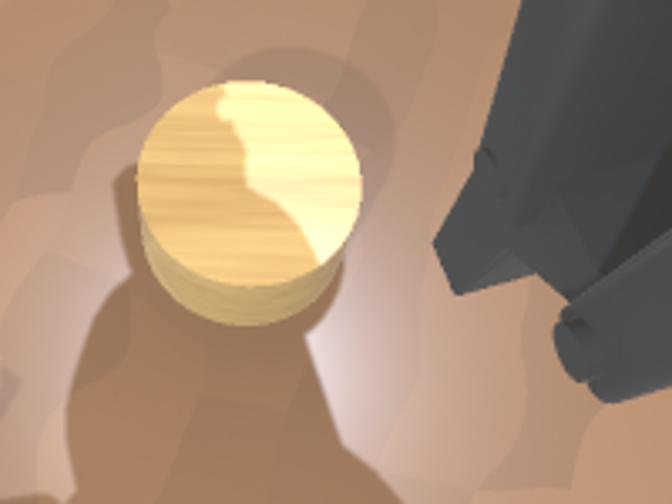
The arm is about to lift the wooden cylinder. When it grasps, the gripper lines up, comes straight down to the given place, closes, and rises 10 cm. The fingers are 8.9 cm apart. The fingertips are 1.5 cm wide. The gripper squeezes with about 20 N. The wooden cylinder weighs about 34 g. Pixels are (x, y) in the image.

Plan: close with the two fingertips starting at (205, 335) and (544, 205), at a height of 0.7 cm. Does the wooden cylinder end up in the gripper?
No
